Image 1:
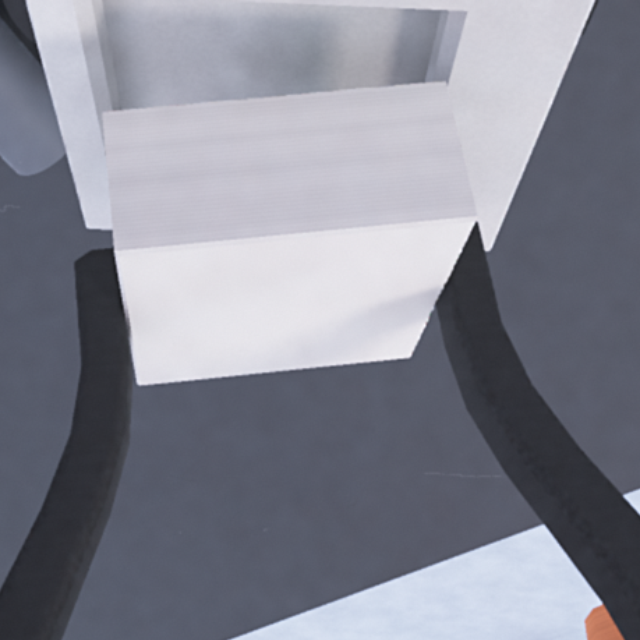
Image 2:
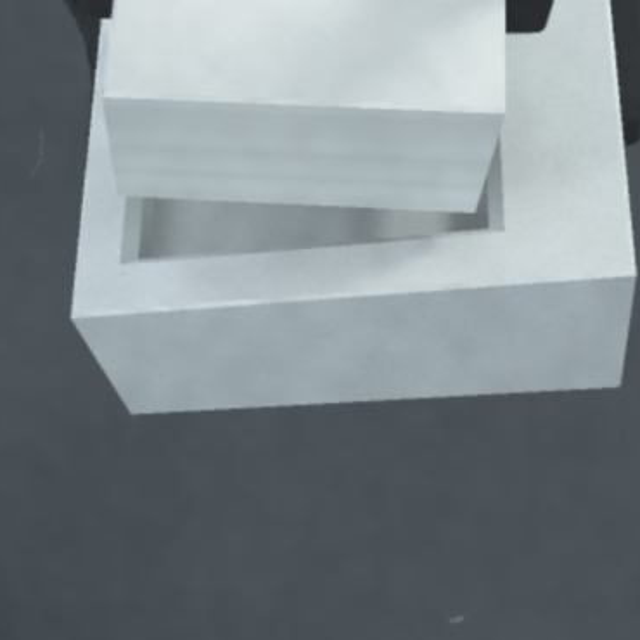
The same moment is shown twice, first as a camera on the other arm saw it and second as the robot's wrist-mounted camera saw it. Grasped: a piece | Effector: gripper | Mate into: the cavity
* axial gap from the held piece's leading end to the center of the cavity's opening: 0.0096 m

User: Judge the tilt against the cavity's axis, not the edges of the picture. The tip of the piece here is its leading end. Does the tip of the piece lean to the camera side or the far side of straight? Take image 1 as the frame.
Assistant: It leans to the camera side, by 2°.

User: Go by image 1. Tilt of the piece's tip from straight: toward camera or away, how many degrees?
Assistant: Toward, 2°
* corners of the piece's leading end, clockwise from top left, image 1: [106, 111], [440, 81], [386, 243], [129, 268]
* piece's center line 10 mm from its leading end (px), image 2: [306, 9]
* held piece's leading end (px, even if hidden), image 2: [303, 60]
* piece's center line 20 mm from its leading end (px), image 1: [283, 303]
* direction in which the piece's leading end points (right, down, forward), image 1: [-0.11, -0.93, 0.36]

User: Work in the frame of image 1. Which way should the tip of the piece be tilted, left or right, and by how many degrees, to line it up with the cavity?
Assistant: Right, 11 degrees

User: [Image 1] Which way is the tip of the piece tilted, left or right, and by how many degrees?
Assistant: Left, 11 degrees
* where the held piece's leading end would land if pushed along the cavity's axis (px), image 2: [314, 105]
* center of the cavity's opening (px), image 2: [308, 93]
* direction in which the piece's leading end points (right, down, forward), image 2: [0.05, 0.36, 0.93]
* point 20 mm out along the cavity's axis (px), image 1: [255, 236]

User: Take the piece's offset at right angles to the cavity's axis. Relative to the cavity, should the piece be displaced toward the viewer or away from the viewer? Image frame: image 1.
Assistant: Toward the viewer

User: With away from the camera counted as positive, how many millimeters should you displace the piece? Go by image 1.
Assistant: -2.3 mm
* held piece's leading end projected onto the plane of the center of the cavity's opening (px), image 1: [269, 135]

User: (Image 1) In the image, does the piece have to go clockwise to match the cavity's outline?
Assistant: No.
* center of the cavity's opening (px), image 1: [264, 125]
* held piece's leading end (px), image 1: [265, 186]

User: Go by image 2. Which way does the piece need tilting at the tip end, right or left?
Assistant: Right

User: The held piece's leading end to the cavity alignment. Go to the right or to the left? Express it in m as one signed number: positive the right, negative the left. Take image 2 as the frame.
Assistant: -0.0004
